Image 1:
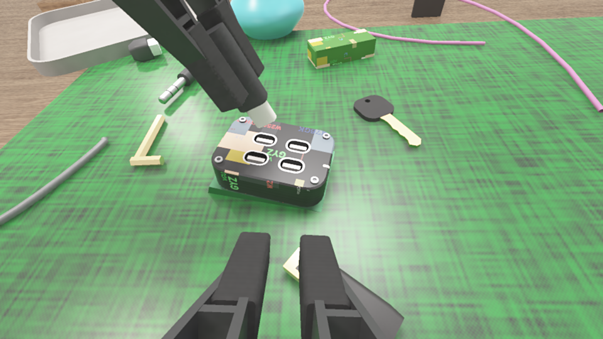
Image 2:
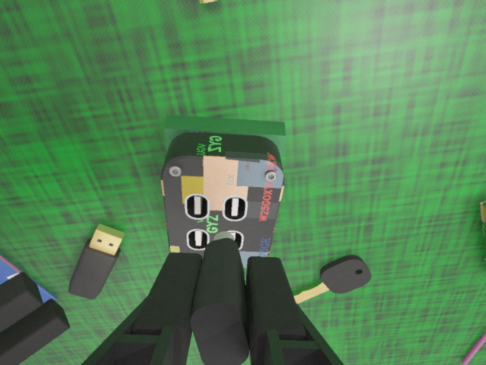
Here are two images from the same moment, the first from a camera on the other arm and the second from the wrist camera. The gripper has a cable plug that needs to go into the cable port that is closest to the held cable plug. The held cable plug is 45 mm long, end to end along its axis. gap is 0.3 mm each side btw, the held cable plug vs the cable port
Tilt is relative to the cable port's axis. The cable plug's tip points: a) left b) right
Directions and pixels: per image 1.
b
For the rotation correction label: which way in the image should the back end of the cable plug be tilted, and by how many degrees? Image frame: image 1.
Right, 27°
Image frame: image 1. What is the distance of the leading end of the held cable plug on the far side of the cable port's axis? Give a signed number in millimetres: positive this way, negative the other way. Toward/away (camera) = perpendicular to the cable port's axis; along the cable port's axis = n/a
-3.8
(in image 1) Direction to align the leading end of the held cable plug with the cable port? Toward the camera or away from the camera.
Away
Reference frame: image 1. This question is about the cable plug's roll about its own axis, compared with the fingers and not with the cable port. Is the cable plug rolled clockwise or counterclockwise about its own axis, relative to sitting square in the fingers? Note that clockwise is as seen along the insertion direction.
Counterclockwise
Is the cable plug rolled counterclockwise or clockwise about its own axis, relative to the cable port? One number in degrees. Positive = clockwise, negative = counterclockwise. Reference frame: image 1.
-18
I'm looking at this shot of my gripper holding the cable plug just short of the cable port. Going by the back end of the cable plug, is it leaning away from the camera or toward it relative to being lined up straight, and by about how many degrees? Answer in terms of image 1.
Away from the camera, 10°
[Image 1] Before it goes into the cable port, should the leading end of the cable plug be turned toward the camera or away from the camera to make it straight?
away
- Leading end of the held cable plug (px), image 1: x=266, y=121
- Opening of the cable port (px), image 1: x=264, y=139
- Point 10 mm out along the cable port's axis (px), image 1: x=263, y=125
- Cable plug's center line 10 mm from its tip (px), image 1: x=255, y=105
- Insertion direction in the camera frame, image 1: [-0.05, 0.64, 0.76]
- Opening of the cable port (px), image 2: x=234, y=208
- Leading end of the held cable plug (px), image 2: x=225, y=246
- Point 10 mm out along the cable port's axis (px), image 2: x=234, y=229
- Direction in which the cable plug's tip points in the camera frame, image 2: [-0.03, -0.19, 0.98]
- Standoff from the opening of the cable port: 15.4 mm
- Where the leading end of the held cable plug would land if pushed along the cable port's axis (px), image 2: x=226, y=214
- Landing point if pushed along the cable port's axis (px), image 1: x=268, y=144
